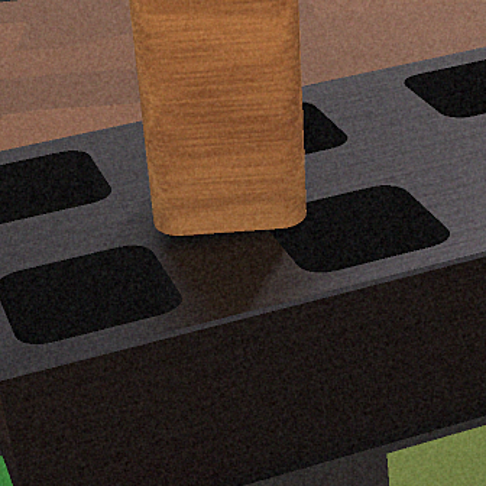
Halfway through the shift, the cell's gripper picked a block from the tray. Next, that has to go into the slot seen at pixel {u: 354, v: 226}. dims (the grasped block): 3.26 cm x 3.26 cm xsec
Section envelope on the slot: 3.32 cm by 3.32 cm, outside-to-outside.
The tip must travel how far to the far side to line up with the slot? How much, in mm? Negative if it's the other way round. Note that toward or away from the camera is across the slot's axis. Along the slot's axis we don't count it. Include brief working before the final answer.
Tip at (228, 190), slot at (354, 226)
Gap along the axis ≈ 3.2 mm
Pushed straight in, it lands at (229, 203)
Its miss has a component of 35.8 px to the far side
Scale that way ≈ 2.0 px/mm
Offset = 35.8 / 2.0 = 17.9 mm
Answer: -17.9
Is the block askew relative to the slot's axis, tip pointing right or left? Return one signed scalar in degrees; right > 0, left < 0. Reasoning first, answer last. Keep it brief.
Tip at (228, 190)
30 mm back along its center line: (219, 69)
If it were straight, that would be at (211, 60)
The difference has a component of 7.4 px right
At about 4.81 px/mm, that's 7.4 / 4.81 = 1.5 mm
Its top leans asin(1.5 / 30) = 3° that way, so its tip points left
Answer: -3
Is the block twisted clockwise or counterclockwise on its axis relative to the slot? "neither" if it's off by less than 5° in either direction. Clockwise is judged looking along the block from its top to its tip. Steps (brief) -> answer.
Across its tip, its midline runs from (153, 195) to (302, 185)
Matched to the slot, that would run from (156, 206) to (297, 174)
So it's rolled about 16° clockwise
Answer: clockwise
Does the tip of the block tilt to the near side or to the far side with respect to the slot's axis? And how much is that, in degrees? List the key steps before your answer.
Tip at (228, 190)
30 mm back along its center line: (219, 69)
If it were straight, that would be at (211, 60)
The difference has a component of 7.7 px to the near side
At about 1.66 px/mm, that's 7.7 / 1.66 = 4.6 mm
Its top leans asin(4.6 / 30) = 9° that way, so its tip points to the far side
Answer: far side, 9°
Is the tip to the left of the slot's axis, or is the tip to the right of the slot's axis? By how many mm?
left, 26.2 mm
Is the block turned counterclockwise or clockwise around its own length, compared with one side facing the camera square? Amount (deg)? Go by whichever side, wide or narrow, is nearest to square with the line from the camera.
0°
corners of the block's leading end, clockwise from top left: (153, 155), (296, 146), (308, 227), (154, 238)
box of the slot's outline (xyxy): [255, 180, 459, 277]
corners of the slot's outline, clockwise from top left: (255, 214), (396, 180), (459, 239), (307, 277)
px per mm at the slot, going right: 4.7
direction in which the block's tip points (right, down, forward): [0.02, 0.78, 0.63]
